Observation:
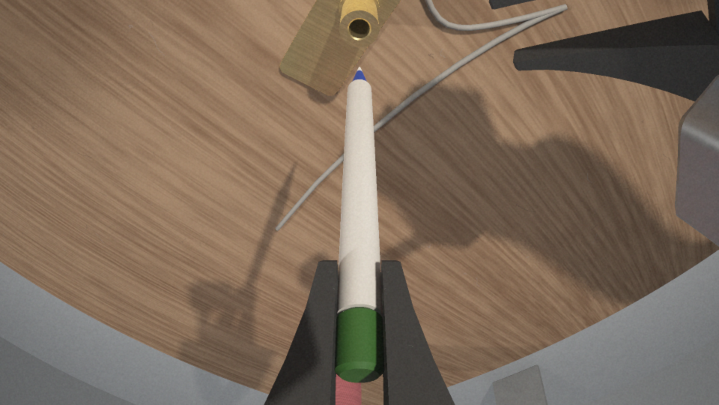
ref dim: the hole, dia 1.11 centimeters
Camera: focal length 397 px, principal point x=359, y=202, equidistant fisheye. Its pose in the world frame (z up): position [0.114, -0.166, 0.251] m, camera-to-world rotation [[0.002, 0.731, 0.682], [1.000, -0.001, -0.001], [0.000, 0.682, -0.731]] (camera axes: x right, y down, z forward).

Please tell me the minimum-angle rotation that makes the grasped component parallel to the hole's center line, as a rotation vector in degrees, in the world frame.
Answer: [0, 0, 0]
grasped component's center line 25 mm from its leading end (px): x=359, y=93

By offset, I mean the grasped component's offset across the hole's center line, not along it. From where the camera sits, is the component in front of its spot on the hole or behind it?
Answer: behind

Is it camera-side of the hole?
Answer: No.

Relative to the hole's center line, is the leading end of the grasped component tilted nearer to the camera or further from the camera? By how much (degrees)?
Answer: 0°

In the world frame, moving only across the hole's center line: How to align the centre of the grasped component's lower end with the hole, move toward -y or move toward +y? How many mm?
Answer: 0.1 mm -y
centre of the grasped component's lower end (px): x=359, y=67
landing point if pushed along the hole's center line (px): x=359, y=37

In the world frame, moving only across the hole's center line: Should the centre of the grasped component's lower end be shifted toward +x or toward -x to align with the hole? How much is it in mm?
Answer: 4.8 mm -x
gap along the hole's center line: 41.3 mm
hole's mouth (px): x=359, y=29
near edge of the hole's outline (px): x=359, y=19

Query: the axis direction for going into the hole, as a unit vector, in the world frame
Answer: [0.00, 0.00, -1.00]
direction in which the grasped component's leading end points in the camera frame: [0.00, -0.68, 0.73]
